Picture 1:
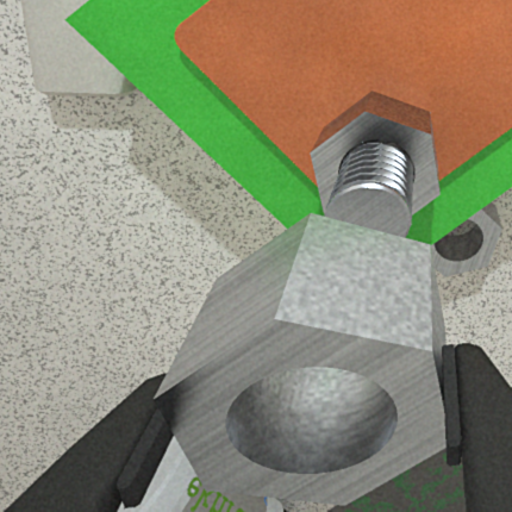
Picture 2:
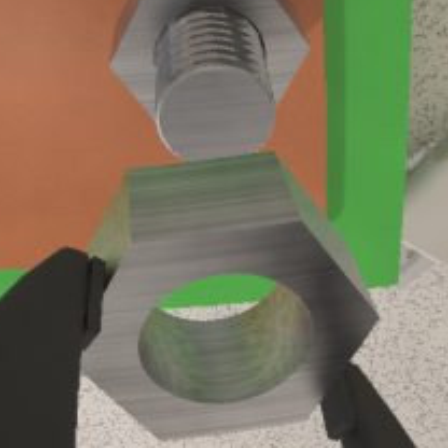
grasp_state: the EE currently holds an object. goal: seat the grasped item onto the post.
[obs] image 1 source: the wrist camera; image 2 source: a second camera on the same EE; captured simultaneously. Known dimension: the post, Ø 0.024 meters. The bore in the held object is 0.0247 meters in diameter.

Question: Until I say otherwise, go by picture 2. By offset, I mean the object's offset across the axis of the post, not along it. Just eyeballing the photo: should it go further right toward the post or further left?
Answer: It should go further right.
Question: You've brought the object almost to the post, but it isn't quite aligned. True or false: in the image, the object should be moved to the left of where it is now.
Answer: False
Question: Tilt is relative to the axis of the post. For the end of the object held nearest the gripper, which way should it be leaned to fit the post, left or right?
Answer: left
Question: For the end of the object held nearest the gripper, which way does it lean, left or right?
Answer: right
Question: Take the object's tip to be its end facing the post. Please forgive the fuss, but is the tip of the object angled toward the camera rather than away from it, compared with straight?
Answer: No
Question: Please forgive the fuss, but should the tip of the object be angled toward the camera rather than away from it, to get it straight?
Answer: Yes
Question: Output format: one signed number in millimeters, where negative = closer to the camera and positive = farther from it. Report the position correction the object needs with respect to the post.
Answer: -5.9
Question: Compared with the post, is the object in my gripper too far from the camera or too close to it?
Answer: It's too far from the camera.
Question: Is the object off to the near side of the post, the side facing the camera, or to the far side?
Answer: far
